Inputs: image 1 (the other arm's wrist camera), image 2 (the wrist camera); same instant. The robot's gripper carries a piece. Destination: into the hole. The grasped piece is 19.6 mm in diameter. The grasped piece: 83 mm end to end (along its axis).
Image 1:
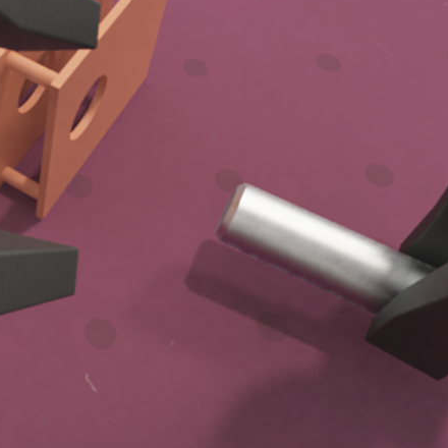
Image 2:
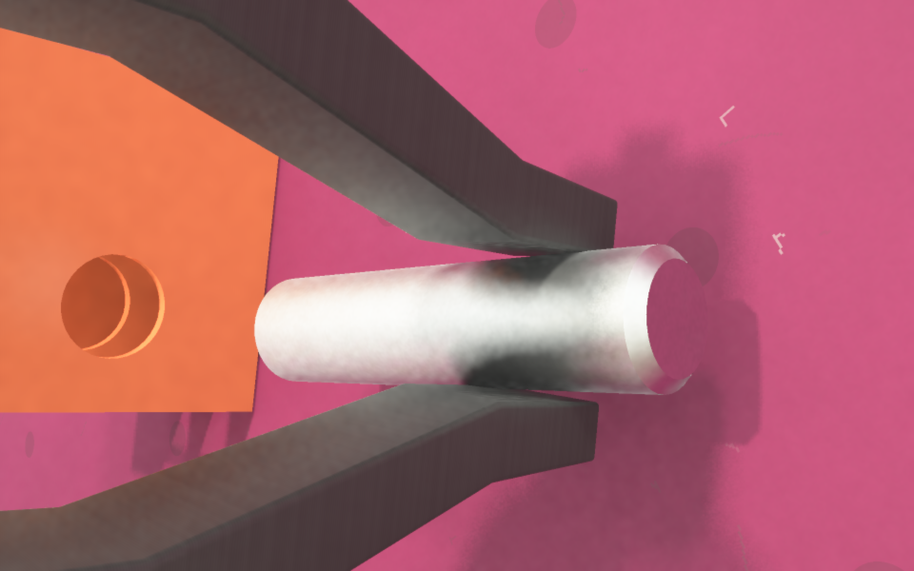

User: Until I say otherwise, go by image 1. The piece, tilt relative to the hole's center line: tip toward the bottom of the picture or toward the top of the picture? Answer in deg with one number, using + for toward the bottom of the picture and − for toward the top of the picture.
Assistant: 2.8
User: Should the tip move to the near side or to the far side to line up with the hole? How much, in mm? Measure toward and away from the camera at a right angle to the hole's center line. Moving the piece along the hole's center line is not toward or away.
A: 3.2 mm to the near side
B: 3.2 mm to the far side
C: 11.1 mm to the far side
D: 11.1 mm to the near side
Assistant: D
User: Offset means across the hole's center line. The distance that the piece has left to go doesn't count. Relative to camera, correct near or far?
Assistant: Near
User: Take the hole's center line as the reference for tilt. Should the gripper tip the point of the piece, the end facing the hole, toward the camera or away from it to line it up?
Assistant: Away from it
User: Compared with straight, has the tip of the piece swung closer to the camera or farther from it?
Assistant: closer
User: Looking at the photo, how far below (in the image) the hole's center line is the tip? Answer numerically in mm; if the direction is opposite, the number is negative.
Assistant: 8.7
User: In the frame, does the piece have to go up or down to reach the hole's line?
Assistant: It has to go up in the frame.
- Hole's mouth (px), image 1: [88, 107]
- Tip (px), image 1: [226, 209]
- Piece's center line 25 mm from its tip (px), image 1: [307, 246]
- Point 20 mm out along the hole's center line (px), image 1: [145, 136]
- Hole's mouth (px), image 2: [114, 306]
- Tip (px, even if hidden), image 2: [292, 329]
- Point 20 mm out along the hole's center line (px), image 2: [153, 312]
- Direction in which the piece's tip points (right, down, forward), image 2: [-0.73, 0.05, 0.69]
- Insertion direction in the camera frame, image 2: [-0.68, -0.04, 0.73]
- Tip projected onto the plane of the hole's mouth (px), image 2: [173, 313]
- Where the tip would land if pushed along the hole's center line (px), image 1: [83, 134]
